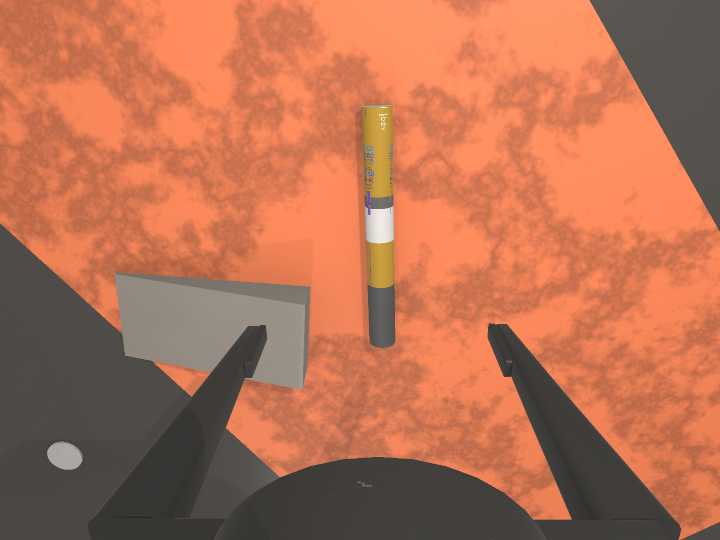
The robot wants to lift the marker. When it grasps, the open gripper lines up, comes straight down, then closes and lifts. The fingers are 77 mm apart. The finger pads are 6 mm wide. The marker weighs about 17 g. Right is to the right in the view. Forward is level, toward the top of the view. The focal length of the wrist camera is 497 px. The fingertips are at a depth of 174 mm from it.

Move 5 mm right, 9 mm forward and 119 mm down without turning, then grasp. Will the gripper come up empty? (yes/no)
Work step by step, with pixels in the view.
Open fingertips: (316, 213) and (453, 211)
Their height above the table: 7 mm
Way in: clear.
The fingers overlap it by 9 mm from their tips.
Width at the pads: 15 mm
Once gripped, the pads press on it head-on.
Weight: about 17 g
Center of mass: (379, 235), 13 mm horizontally from the middle of where it's gripped
The pads can hold that.
Answer: no
